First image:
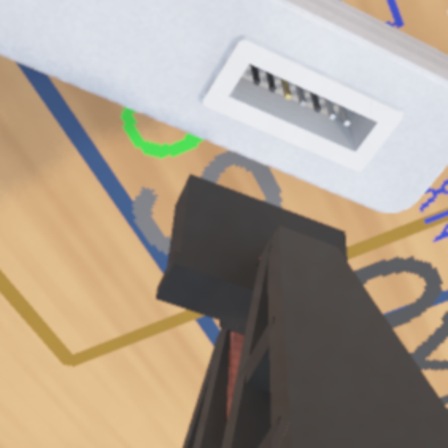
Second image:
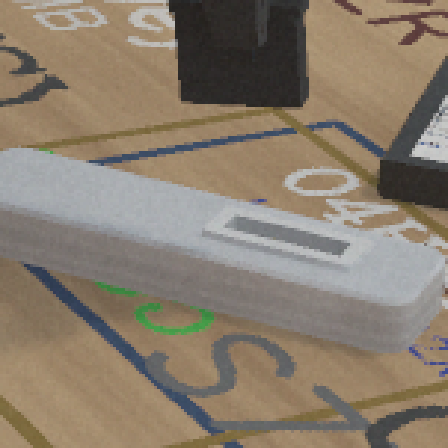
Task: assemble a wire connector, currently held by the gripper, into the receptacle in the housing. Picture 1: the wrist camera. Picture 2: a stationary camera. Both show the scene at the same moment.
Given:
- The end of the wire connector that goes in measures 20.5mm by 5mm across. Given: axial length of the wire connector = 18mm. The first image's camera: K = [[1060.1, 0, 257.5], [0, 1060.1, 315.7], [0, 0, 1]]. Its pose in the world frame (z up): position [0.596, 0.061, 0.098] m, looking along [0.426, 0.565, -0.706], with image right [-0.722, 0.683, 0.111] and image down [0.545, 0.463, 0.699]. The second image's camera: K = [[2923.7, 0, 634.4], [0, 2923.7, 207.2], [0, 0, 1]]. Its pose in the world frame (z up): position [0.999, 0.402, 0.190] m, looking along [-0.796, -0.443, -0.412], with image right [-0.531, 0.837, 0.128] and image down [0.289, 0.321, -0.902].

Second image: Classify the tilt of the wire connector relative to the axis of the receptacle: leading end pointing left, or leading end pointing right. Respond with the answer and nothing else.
Right
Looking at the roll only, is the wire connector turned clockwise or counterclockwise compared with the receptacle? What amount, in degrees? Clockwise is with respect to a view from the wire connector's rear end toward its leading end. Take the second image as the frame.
Counterclockwise, 6°
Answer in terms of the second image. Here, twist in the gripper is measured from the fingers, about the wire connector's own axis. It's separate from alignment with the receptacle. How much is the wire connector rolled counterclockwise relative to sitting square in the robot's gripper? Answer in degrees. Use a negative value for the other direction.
0
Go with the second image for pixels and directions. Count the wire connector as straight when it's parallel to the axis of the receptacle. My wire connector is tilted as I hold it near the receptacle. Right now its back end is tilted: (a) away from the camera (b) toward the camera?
a
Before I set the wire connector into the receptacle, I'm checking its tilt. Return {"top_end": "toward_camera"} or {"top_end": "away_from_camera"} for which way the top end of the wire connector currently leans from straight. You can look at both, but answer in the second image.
{"top_end": "away_from_camera"}
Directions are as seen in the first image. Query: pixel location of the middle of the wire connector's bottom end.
(261, 216)
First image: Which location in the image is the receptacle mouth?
(304, 109)
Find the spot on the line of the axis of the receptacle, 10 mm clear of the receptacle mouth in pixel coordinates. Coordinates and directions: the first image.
(315, 152)
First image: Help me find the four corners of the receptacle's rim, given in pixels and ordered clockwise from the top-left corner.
(249, 63), (378, 122), (355, 152), (228, 96)
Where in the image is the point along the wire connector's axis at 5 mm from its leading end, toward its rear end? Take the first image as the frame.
(260, 242)
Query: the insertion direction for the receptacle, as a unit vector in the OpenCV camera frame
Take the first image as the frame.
[-0.11, -0.70, 0.71]
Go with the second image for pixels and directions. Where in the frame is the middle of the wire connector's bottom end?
(244, 101)
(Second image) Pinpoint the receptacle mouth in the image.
(287, 235)
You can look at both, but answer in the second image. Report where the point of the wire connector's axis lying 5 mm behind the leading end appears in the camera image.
(242, 72)
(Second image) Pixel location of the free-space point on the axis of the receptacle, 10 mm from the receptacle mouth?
(292, 181)
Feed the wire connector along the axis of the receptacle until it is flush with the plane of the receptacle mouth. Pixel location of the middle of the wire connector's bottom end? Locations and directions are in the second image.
(234, 231)
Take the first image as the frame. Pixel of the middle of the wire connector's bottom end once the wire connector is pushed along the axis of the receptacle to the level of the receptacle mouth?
(241, 106)
